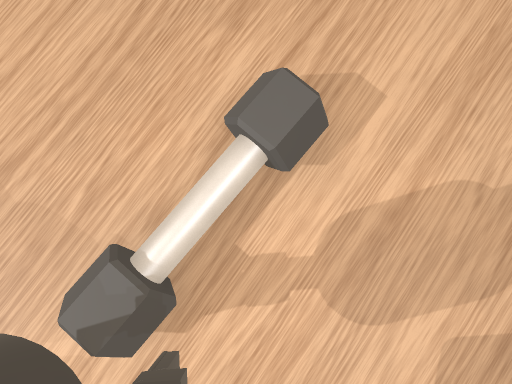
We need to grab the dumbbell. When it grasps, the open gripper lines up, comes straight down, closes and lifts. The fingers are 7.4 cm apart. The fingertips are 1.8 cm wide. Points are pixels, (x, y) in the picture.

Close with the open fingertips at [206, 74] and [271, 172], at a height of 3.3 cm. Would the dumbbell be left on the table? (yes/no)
yes
